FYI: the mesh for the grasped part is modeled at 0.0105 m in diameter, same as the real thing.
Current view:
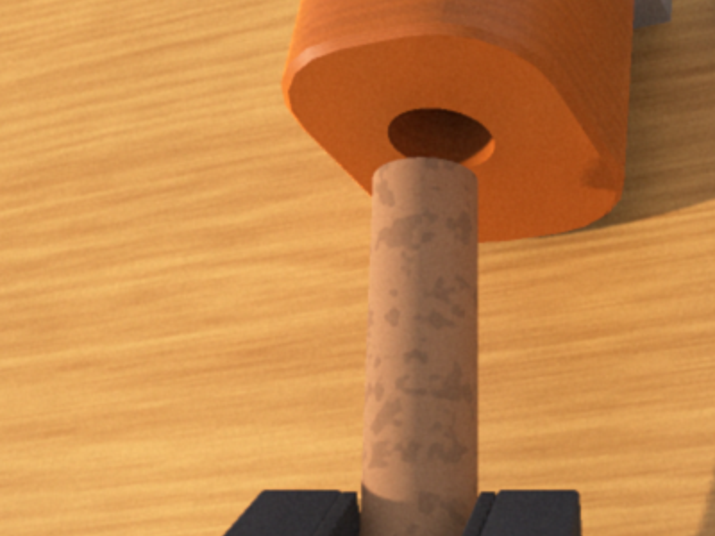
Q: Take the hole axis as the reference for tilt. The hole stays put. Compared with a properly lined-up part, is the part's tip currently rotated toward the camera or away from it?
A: The tip is rotated 6° toward the camera.
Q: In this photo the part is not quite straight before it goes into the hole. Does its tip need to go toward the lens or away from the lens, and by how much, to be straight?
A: Away from the lens, 6°
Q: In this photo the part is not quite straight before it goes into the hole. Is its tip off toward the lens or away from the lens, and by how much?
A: Toward the lens, 6°
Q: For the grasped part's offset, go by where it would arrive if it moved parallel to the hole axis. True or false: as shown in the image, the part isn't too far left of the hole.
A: False
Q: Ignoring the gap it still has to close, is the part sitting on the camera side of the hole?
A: No
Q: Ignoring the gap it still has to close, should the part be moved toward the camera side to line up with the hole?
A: Yes
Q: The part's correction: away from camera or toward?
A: Toward the camera.
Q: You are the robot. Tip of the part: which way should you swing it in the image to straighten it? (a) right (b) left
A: a
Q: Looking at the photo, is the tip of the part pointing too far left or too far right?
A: It's pointing too far left.
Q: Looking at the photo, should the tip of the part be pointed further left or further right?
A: It should be pointed further right.
